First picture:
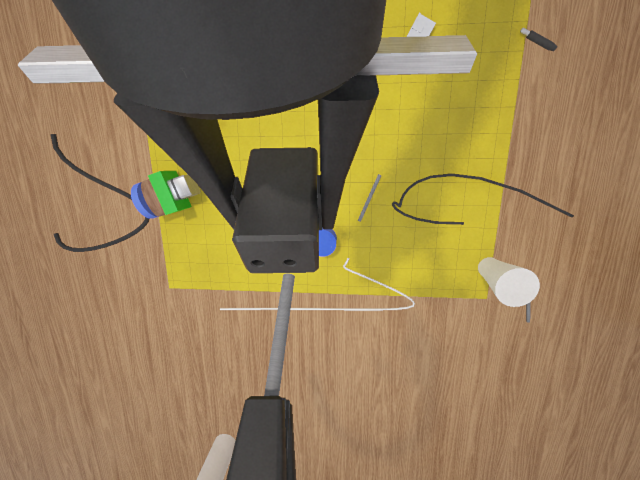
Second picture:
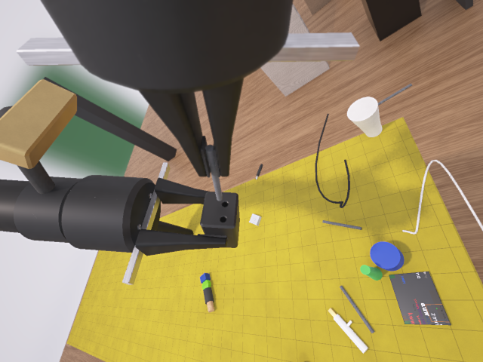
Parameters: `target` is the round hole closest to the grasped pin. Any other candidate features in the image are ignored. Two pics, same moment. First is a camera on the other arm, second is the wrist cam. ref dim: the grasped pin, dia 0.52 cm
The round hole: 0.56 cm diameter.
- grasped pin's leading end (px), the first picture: (289, 276)
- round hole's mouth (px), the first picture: (289, 263)
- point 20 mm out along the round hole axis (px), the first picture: (287, 303)
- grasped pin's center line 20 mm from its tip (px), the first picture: (282, 321)
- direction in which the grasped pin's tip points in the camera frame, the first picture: [0.07, -0.84, 0.54]
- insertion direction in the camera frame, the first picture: [-0.01, -0.82, 0.57]
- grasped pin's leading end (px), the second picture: (219, 198)
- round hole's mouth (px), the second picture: (225, 203)
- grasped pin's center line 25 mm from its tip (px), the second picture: (217, 185)
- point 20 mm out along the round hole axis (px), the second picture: (223, 193)
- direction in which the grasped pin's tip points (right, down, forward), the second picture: [-0.01, 0.49, 0.87]
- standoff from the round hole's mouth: 9 mm
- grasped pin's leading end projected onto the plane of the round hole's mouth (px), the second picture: (220, 203)
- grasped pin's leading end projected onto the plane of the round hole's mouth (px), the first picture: (290, 258)
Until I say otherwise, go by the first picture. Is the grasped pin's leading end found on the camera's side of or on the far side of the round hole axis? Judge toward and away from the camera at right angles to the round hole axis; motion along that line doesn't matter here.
camera's side
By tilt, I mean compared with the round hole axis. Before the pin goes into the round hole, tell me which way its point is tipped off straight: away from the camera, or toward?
Toward
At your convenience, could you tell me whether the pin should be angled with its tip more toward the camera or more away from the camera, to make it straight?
Away
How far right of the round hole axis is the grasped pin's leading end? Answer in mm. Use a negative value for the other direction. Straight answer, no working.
0
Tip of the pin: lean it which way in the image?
Left
